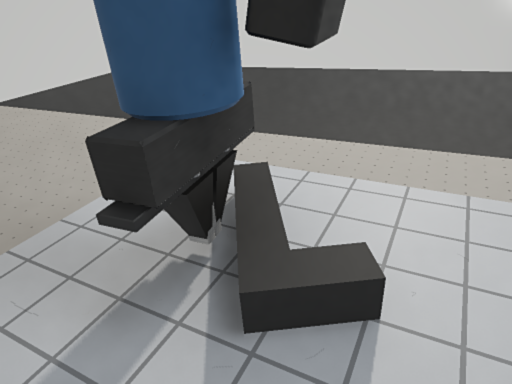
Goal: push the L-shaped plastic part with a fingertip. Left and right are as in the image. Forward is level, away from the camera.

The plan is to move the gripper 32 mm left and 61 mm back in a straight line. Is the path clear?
Yes.
